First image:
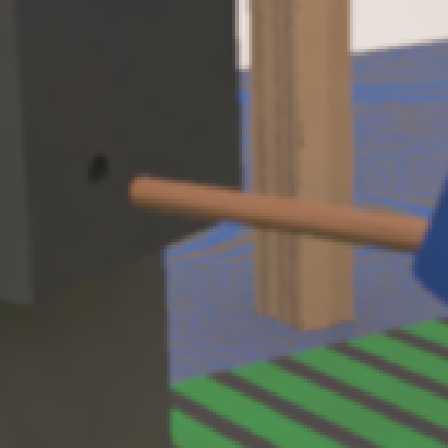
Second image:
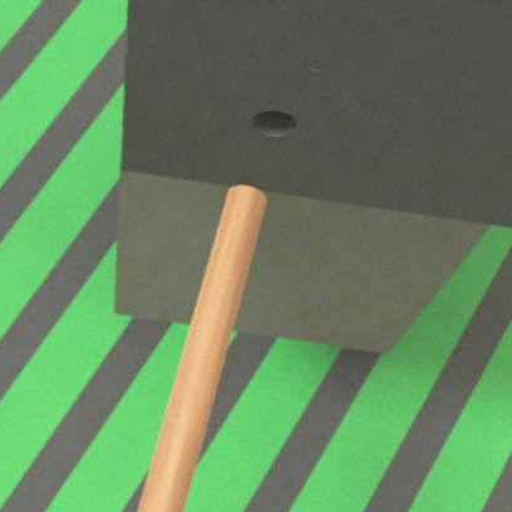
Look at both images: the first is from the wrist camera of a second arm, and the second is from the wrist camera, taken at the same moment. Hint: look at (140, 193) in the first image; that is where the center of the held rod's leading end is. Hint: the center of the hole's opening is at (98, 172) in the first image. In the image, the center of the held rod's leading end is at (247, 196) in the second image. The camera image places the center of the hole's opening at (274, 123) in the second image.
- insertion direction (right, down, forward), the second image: [0.13, -0.93, 0.35]
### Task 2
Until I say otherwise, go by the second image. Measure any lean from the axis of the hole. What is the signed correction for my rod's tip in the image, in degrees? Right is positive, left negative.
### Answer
-8°
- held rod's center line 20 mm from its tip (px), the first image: (259, 211)
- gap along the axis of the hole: 8 mm
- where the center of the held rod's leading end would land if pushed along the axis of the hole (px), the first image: (91, 187)
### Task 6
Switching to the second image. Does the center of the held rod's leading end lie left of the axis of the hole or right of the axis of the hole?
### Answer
left
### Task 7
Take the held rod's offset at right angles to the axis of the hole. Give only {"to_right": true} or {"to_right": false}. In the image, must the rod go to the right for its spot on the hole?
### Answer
{"to_right": true}
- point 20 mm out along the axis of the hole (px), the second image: (255, 298)
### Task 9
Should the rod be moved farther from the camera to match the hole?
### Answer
No
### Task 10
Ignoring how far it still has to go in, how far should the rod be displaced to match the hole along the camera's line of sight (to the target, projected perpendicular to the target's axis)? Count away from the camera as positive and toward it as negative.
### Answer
-1 mm
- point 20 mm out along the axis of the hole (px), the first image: (224, 186)
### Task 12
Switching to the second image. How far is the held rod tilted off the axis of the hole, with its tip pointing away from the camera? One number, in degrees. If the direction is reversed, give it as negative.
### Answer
1
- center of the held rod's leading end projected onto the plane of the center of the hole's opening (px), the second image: (255, 129)
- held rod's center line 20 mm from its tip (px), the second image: (199, 371)
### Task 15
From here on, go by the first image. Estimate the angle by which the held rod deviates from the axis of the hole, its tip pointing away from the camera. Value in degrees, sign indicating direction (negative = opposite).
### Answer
8
